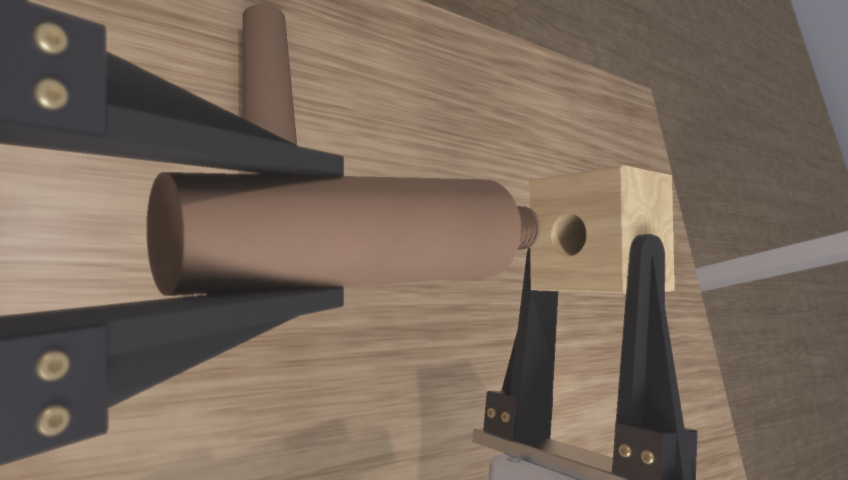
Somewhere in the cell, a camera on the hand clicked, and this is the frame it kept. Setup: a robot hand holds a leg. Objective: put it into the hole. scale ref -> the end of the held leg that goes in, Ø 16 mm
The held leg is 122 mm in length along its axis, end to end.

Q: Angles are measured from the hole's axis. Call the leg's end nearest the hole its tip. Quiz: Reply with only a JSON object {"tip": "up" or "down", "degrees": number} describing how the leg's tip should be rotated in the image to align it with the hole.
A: {"tip": "down", "degrees": 3.0}

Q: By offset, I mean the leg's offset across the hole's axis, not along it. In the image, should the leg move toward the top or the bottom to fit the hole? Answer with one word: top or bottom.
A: bottom

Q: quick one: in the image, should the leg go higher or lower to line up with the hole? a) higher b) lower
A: b

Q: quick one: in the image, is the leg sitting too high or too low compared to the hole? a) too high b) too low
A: a

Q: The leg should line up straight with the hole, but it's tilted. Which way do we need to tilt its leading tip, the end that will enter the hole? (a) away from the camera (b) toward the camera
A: b

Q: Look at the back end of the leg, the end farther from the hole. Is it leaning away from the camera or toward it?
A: Toward it
